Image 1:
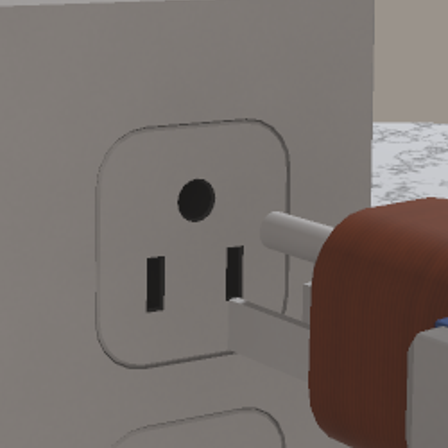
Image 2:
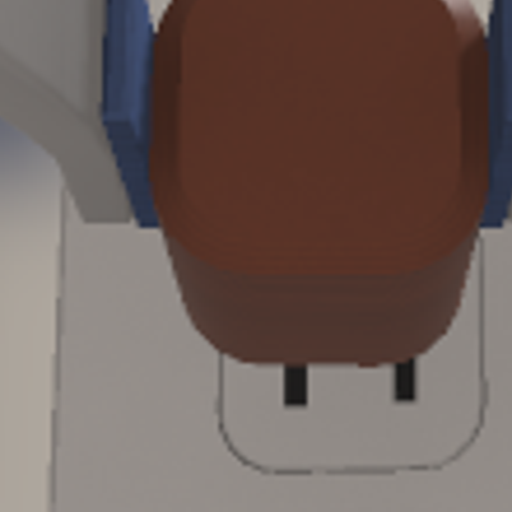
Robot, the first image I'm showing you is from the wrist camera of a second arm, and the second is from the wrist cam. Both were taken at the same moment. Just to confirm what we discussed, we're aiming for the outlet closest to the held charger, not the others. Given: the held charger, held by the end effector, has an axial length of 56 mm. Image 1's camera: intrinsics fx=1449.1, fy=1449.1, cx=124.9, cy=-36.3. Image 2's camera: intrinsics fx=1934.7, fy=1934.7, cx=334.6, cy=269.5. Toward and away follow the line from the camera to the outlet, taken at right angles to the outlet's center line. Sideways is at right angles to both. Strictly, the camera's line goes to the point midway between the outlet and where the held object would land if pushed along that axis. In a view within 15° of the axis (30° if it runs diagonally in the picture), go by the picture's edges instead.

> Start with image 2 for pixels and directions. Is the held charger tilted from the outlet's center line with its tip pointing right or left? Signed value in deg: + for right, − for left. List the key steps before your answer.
Tip at (323, 286)
50 mm back along its center line: (320, 128)
If it were straight, that would be at (223, 125)
The difference has a component of 95.9 px right
At about 11.99 px/mm, that's 95.9 / 11.99 = 8.0 mm
Its tail end leans asin(8.0 / 50) = 9° that way, so its tip points left
So: -9
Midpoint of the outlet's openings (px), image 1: (196, 242)
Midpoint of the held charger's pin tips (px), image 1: (269, 274)
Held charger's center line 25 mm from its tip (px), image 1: (418, 326)
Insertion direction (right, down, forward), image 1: [-0.46, -0.06, 0.88]
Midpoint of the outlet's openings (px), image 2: (350, 329)
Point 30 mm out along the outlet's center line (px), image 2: (304, 256)
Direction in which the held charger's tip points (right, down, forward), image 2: [0.00, 0.27, 0.96]
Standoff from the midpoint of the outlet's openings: 18.5 mm
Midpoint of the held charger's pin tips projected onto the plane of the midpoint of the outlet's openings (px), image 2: (350, 329)
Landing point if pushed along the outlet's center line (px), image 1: (196, 241)
